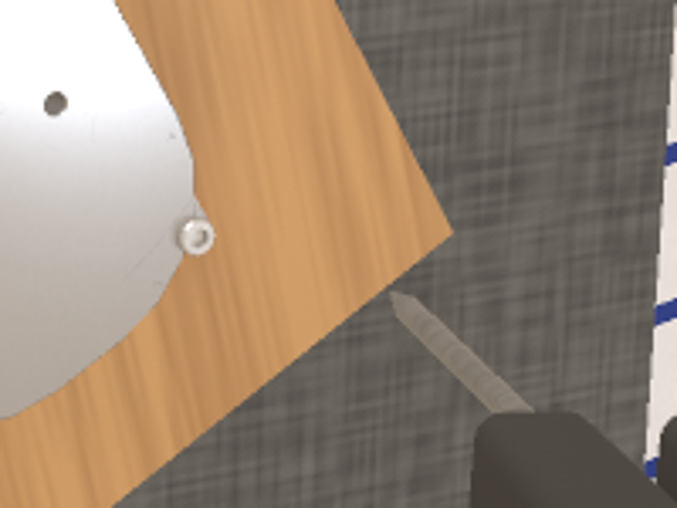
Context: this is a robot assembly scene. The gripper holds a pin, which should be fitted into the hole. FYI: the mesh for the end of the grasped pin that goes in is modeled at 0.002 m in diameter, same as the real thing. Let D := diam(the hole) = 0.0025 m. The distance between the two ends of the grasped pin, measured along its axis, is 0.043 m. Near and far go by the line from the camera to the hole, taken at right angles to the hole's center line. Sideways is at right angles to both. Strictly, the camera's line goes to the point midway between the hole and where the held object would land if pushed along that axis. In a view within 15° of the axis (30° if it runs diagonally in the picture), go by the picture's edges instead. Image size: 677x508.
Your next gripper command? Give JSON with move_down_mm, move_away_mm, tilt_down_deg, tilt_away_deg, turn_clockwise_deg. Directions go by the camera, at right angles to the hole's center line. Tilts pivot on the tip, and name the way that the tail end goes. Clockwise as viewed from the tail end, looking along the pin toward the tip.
{"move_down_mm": 0.0, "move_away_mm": 0.0, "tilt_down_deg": -8, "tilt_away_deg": 13, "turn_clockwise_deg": 0}
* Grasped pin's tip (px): (391,293)
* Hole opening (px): (55,104)

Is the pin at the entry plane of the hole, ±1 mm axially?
No
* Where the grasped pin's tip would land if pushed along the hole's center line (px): (55,104)
